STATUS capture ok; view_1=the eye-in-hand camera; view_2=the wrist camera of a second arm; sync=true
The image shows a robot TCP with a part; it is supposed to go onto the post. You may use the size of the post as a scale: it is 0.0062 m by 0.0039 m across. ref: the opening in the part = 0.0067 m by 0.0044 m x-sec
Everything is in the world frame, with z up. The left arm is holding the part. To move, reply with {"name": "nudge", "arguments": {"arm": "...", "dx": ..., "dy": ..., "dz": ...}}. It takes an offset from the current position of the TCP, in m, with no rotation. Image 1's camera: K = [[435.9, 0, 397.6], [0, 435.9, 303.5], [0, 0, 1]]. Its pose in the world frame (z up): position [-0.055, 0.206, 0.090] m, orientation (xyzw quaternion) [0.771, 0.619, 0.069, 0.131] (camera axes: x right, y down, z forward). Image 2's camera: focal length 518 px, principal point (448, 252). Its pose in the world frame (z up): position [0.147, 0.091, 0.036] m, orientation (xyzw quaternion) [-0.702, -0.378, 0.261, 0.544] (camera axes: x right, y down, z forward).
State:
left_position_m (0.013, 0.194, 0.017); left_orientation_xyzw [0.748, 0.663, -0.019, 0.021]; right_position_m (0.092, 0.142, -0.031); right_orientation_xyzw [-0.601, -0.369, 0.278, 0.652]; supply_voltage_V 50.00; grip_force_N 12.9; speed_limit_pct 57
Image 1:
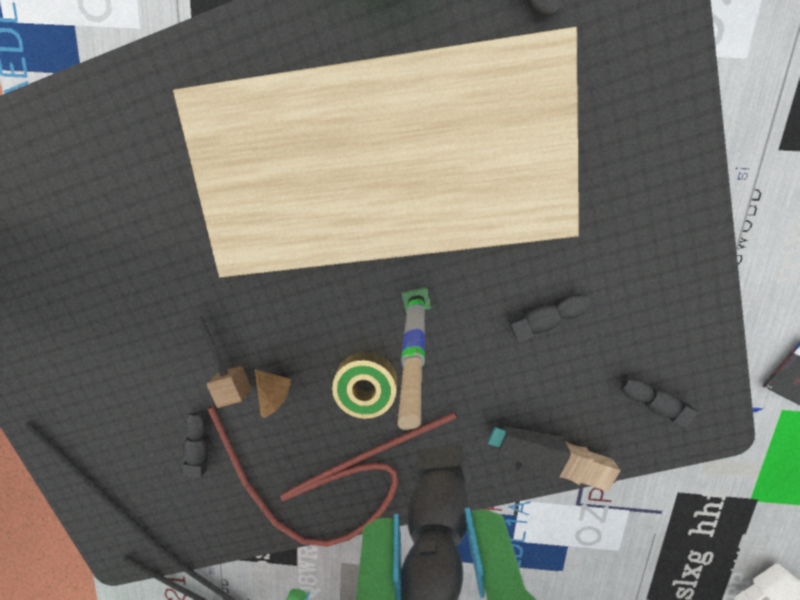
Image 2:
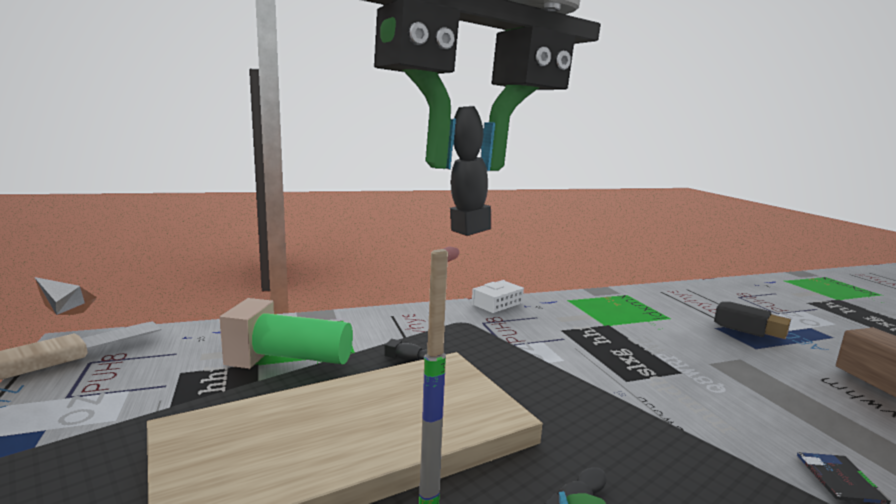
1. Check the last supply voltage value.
50.00 V
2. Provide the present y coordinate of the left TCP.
0.194
